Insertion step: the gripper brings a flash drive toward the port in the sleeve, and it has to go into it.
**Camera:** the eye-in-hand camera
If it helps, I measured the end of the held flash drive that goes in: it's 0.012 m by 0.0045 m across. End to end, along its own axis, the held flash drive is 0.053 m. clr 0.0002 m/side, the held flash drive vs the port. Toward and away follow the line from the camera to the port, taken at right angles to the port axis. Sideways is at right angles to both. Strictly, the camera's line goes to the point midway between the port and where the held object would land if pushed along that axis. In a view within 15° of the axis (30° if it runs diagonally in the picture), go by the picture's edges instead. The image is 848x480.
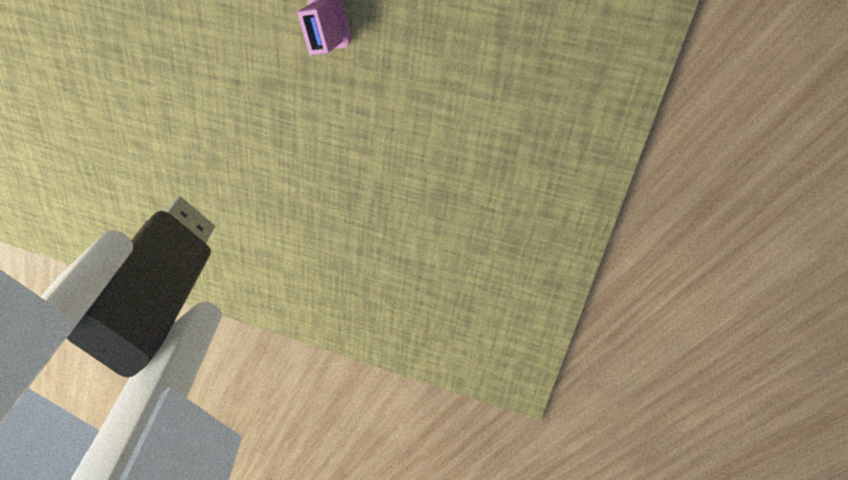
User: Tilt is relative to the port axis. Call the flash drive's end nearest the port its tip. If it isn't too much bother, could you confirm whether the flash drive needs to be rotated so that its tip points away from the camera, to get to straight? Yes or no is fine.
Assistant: No
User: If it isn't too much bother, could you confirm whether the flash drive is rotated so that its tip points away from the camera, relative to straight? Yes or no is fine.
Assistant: Yes
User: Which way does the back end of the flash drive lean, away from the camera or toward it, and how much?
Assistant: Toward the camera, 18 degrees.
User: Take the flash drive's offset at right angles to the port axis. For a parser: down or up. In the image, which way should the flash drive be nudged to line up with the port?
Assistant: up
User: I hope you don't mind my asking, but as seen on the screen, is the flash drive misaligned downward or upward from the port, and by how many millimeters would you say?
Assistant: Downward, 20.3 mm
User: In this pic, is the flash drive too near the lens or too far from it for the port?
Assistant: Too far
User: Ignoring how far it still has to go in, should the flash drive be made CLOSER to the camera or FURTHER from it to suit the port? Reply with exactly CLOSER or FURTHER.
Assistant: CLOSER
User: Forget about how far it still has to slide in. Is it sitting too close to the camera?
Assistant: No
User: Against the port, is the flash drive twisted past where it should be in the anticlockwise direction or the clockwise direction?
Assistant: anticlockwise
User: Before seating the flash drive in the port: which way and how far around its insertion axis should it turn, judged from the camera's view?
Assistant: clockwise 30°
